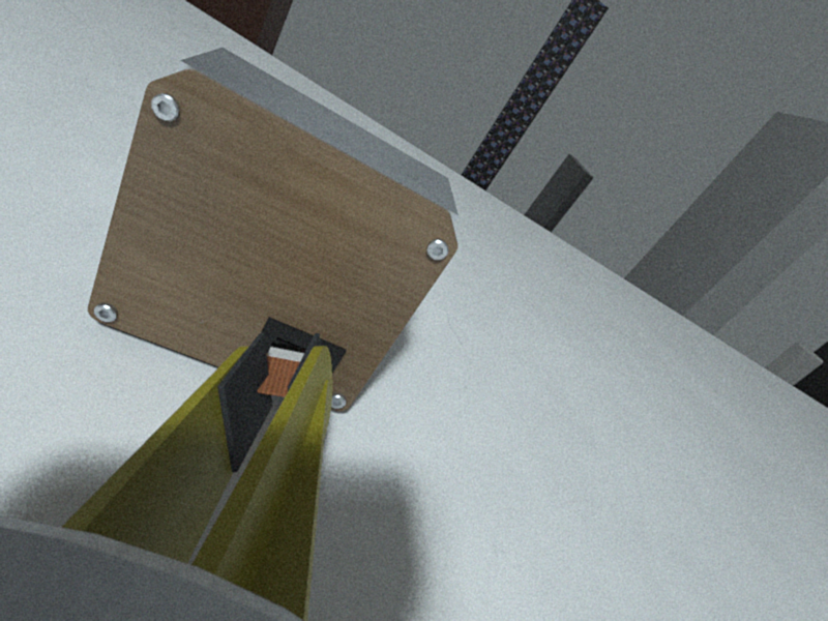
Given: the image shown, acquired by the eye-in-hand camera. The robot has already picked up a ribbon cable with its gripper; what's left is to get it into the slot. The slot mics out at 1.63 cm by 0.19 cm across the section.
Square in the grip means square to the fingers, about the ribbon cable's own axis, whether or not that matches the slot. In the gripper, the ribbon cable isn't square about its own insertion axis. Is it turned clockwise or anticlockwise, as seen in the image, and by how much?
clockwise, 16°
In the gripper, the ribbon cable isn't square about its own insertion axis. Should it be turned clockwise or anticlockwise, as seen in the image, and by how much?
anticlockwise, 16°
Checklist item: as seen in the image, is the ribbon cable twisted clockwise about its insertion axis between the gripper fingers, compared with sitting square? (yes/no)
Yes
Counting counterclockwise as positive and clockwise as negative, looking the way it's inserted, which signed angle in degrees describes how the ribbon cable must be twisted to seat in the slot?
-13°
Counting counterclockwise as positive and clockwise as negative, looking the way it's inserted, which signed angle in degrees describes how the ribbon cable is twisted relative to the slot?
13°
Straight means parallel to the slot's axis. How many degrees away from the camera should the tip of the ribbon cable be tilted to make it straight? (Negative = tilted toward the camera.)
-16°
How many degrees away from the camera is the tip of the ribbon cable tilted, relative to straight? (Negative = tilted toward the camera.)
16°
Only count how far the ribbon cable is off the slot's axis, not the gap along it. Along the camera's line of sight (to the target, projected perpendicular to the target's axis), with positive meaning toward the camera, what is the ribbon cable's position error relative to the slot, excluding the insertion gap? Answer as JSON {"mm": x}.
{"mm": 4.5}
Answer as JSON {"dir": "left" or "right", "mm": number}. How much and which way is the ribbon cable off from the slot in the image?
{"dir": "left", "mm": 1.1}
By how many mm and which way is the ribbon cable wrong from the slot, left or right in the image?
1.1 mm left
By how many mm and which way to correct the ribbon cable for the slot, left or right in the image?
1.1 mm right
